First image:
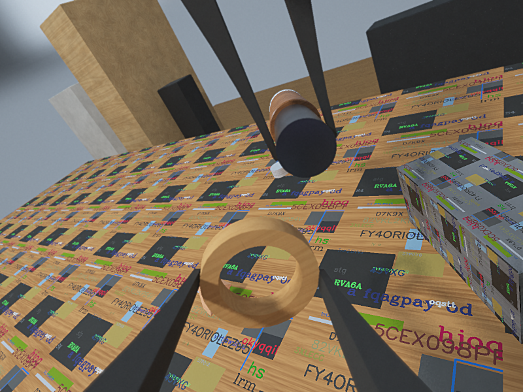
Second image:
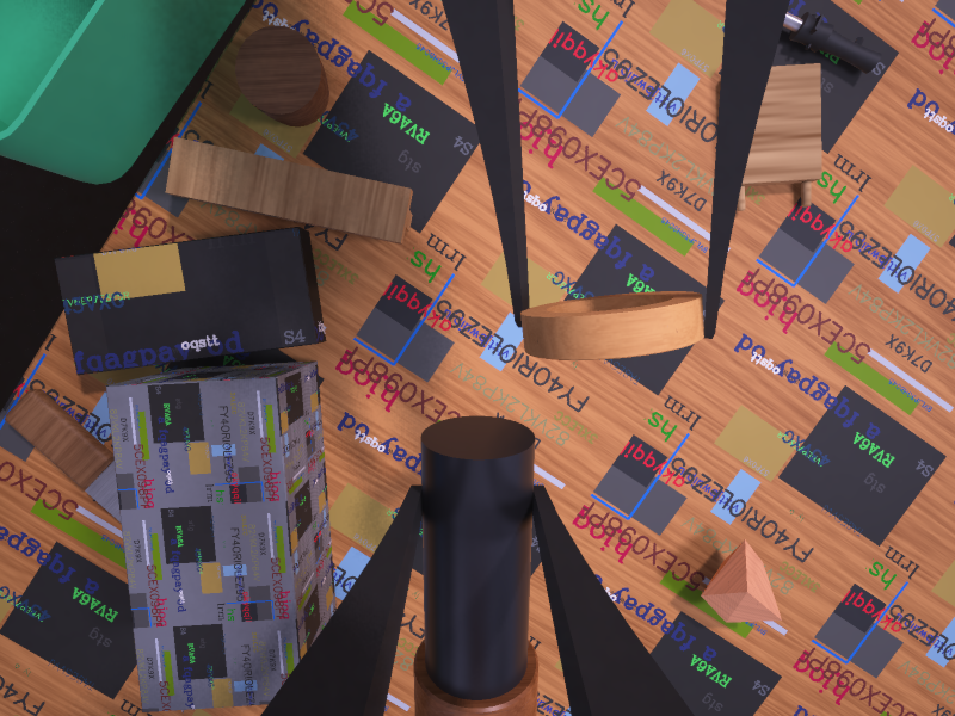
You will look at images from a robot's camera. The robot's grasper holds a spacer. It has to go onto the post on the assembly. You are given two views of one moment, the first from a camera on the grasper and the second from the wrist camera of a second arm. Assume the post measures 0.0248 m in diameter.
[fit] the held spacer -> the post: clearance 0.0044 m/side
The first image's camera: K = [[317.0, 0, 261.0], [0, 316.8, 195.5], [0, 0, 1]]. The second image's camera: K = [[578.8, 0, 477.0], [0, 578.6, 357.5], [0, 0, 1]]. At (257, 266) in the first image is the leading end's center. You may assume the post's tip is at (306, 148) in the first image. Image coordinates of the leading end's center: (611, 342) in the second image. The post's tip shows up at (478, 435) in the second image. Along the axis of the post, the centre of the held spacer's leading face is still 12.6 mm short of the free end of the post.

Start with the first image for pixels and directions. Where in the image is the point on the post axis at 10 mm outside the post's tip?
(308, 154)
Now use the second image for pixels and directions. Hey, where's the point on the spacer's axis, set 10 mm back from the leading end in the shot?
(608, 305)
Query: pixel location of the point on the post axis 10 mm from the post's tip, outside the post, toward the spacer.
(478, 392)
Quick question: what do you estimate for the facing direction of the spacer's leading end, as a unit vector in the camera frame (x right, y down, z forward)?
[0.12, 0.98, 0.17]
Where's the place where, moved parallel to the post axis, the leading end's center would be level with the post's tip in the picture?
(608, 386)
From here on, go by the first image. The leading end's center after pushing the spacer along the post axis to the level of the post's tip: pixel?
(258, 250)
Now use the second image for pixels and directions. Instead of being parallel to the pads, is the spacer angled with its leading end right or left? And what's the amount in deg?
7 degrees right
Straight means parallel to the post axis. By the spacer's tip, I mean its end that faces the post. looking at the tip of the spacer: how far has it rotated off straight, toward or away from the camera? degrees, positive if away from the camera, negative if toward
-4°
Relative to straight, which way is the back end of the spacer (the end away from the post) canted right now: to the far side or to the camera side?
Far side
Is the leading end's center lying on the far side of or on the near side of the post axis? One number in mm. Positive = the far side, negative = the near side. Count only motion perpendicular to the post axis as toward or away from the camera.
41.7
